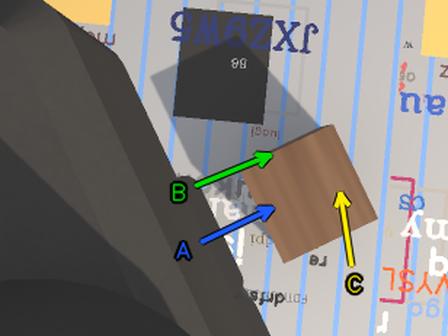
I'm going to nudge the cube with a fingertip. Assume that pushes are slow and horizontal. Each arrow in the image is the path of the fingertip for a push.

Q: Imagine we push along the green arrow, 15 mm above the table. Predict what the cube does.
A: It slides, and turns clockwise by about 30° (seen from above).
